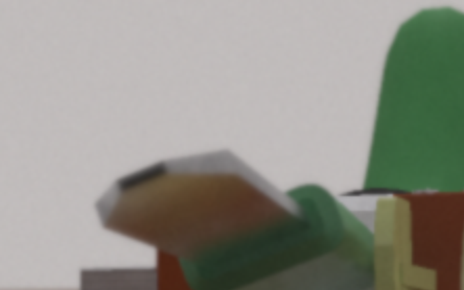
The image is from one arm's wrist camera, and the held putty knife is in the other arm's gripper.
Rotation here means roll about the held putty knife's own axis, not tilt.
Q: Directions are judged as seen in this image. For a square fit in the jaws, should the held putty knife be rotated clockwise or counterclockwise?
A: Clockwise
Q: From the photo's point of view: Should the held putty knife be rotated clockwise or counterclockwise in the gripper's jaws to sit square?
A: Clockwise
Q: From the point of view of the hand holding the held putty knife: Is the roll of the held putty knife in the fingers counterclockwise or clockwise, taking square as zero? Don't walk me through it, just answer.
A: Clockwise
